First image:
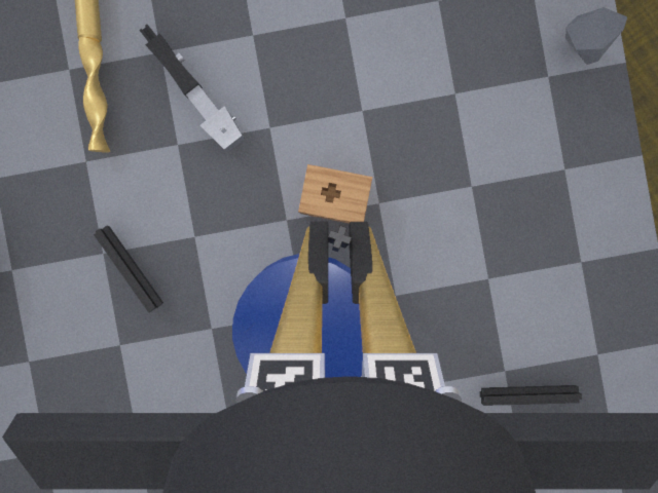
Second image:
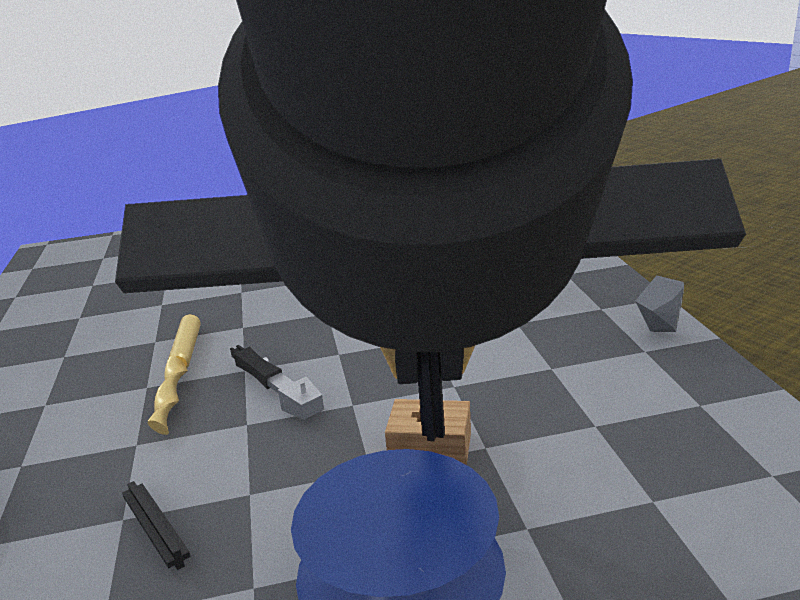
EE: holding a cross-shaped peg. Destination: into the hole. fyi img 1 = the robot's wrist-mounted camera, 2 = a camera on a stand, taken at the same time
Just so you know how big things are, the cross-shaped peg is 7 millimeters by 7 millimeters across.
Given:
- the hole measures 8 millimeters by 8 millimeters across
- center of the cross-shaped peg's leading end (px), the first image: (337, 242)
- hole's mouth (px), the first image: (330, 192)
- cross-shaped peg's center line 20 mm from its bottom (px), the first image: (338, 240)
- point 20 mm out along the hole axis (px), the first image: (330, 186)
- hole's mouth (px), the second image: (422, 415)
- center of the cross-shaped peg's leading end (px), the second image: (433, 435)
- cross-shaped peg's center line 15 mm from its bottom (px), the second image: (430, 394)
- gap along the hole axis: 6.2 mm
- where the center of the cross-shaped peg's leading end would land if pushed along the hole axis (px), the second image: (434, 451)
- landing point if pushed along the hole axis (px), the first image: (337, 242)

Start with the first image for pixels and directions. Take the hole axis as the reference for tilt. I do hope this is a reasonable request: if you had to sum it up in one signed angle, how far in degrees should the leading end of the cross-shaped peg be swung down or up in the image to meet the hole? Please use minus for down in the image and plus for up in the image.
+2.4°

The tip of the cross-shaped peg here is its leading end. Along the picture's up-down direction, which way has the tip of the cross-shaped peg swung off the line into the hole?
Downward

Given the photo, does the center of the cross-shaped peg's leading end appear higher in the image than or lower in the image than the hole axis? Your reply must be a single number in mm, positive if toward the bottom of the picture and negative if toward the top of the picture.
20.4

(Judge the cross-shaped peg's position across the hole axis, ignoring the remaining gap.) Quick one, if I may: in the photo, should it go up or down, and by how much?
Up, 20.4 mm

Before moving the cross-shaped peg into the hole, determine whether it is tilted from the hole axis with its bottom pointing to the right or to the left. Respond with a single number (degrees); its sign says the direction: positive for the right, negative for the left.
-0.2

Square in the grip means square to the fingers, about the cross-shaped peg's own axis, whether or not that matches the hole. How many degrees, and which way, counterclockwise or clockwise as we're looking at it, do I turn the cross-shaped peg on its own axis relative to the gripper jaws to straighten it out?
19.2 degrees counterclockwise

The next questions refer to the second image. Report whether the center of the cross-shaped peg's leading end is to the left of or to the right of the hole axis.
right

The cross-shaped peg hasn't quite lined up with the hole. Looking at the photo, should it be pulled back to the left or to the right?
It should be pulled back to the left.

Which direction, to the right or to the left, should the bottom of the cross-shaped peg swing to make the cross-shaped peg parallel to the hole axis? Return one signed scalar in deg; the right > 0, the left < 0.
0.2

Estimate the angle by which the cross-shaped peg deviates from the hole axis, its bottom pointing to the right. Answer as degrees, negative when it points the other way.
-0.2
